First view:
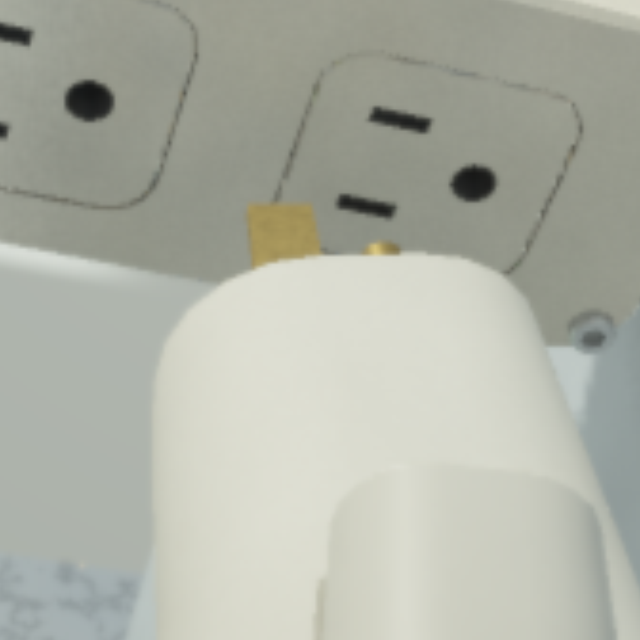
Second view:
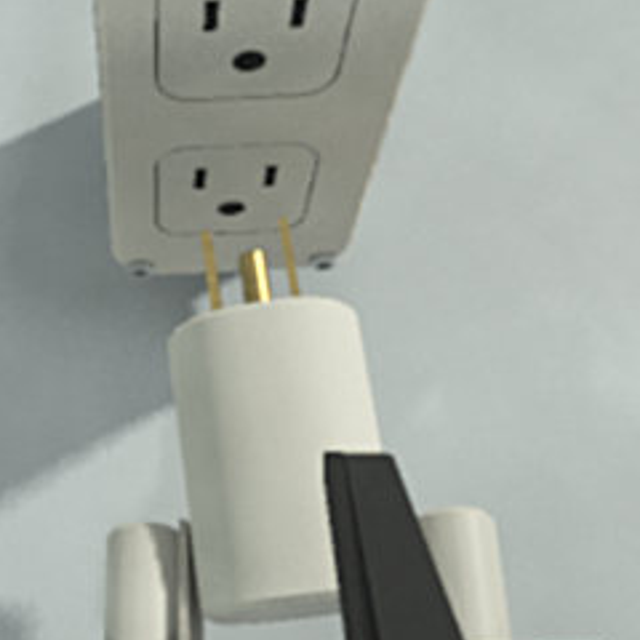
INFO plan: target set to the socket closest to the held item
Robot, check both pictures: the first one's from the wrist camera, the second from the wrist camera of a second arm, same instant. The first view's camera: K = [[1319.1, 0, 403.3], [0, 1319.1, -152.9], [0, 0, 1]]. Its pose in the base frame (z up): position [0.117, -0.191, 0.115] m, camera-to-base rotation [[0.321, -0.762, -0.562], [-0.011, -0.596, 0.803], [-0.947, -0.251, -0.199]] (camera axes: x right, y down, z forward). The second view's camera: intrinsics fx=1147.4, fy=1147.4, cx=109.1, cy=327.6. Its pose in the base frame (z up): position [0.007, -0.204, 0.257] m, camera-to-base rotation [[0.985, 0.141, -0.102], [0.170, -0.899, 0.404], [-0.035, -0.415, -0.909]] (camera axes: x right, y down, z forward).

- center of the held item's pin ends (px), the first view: (323, 258)
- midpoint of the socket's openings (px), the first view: (425, 173)
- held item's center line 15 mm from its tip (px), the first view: (345, 370)
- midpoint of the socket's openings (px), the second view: (233, 192)
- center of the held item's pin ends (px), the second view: (248, 242)
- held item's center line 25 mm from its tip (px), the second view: (270, 383)
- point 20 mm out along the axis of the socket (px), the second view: (241, 289)
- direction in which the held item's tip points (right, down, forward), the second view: [-0.10, -0.94, 0.33]
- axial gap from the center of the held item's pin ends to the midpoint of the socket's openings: 17.5 mm
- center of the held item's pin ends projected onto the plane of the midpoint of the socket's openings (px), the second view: (240, 154)
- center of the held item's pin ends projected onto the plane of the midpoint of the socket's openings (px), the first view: (320, 147)

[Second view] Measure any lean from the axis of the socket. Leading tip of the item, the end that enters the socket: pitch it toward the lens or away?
Away

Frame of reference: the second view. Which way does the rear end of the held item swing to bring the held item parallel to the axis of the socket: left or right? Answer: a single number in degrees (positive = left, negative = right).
+3

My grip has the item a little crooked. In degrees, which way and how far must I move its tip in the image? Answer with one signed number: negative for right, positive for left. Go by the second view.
-3°

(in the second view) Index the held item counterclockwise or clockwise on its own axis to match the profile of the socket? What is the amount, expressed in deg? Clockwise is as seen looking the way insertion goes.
10° clockwise

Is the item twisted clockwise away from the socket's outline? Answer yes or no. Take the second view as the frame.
No

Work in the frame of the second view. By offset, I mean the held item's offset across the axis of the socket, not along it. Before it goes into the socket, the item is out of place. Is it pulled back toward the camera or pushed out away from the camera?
Pulled back

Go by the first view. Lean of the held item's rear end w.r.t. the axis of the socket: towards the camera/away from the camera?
towards
